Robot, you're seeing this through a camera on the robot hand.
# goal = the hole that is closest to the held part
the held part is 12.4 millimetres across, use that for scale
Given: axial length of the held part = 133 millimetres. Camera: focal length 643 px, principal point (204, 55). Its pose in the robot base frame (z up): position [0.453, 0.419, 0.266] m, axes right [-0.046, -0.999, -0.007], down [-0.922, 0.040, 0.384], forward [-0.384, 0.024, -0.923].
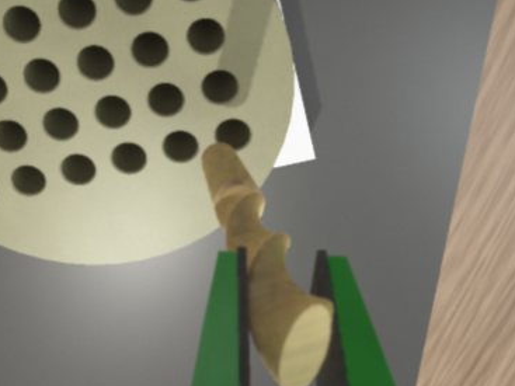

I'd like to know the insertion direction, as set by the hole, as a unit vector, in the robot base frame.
[0.00, 0.00, -1.00]
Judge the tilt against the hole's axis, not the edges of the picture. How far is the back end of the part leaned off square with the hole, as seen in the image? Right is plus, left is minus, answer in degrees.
4.9°
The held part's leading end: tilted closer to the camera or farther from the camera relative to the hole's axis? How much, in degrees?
21.2 deg farther
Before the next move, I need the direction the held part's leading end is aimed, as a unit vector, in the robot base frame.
[-0.36, 0.08, -0.93]
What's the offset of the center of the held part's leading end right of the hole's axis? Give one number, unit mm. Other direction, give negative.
-5.2
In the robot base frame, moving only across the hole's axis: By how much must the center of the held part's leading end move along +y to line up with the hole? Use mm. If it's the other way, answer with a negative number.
-5.2
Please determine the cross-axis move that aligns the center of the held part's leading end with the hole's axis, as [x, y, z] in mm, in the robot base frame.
[0.7, -5.2, 0.0]
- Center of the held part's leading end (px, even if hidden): (219, 160)
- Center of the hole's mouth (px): (232, 135)
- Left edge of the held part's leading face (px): (204, 161)
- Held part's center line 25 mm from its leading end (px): (226, 175)
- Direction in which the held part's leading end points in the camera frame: [-0.06, -0.02, 1.00]
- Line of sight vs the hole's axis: 29.7 deg
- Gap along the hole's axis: 15.4 mm
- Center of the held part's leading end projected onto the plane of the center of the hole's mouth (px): (218, 137)
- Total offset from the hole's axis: 5.2 mm
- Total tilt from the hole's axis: 21.8 deg
